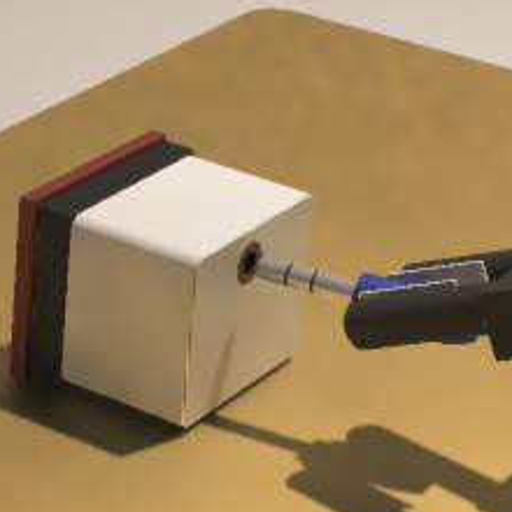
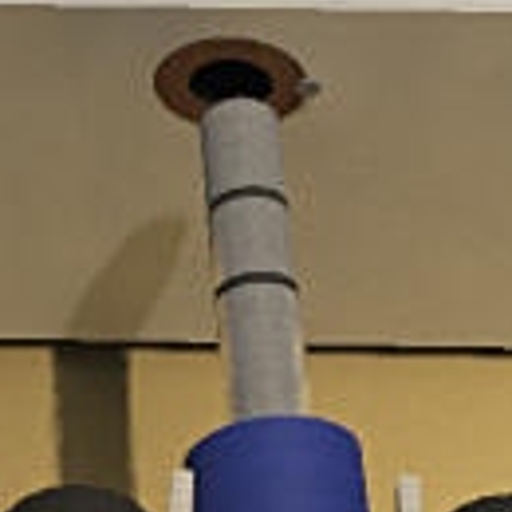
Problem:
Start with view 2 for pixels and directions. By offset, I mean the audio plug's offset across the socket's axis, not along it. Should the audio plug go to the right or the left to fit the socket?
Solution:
It should go to the left.
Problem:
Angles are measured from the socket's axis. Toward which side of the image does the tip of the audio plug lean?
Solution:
Left
